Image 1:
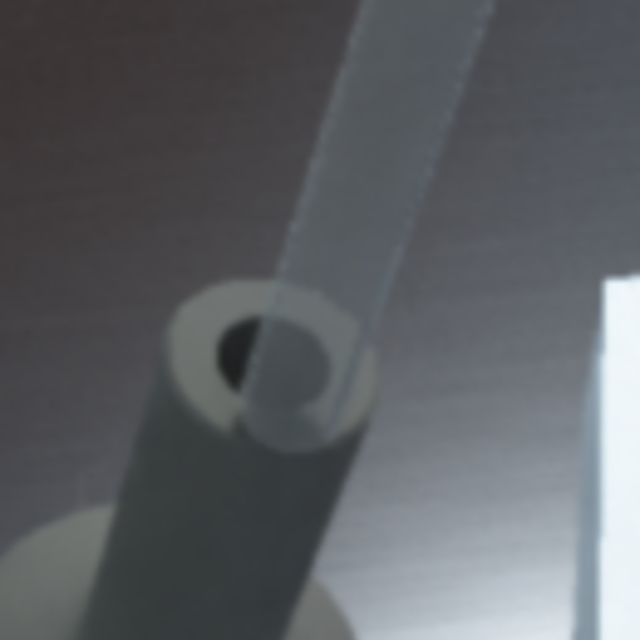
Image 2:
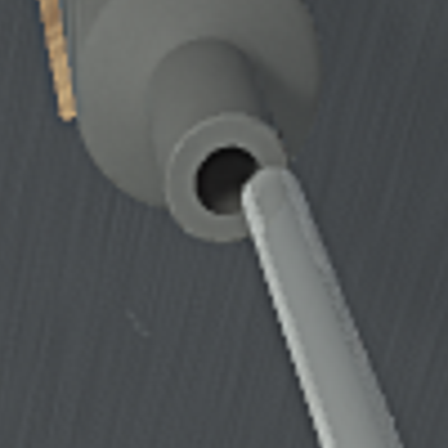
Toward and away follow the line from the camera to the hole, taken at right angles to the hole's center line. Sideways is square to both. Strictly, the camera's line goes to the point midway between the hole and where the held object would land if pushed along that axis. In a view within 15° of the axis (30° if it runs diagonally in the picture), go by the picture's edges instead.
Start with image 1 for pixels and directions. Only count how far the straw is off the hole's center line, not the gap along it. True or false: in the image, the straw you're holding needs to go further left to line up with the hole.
True

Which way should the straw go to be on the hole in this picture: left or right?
left

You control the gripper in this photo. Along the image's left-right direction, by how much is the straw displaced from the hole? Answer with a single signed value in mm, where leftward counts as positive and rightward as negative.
-2 mm

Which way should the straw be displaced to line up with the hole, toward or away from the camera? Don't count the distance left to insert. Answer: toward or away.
away

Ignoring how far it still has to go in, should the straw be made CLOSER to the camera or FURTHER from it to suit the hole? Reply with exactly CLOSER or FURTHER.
FURTHER

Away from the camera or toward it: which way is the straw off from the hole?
toward
